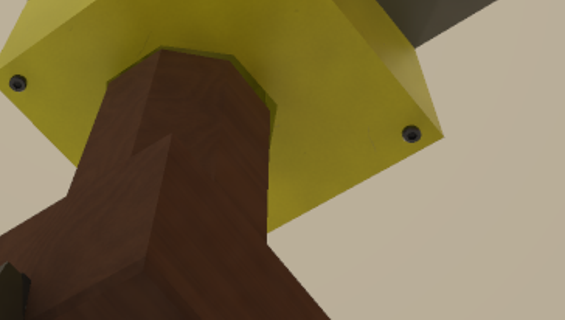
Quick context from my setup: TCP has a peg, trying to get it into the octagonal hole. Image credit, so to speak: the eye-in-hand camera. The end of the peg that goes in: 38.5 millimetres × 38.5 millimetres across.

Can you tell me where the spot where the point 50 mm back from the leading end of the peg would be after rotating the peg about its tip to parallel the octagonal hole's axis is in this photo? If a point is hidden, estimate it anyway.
[165, 281]

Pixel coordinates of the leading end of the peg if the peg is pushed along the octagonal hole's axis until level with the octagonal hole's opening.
[185, 117]

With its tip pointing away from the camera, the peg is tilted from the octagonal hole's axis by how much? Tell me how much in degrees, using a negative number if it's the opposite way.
3

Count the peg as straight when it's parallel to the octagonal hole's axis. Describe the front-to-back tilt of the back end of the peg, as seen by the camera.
Leaning toward the camera

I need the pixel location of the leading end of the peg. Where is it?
[185, 123]

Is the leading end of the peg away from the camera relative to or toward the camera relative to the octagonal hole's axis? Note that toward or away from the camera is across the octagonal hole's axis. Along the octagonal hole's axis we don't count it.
Toward

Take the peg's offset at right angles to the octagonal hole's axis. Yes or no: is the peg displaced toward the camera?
Yes

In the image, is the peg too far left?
Yes

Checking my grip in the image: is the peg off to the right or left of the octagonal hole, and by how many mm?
Left, 1 mm

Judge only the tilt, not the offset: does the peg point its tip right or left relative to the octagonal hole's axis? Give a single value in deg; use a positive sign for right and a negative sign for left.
2

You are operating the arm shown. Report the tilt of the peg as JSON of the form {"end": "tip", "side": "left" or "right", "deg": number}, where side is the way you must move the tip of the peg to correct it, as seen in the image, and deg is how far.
{"end": "tip", "side": "left", "deg": 2}
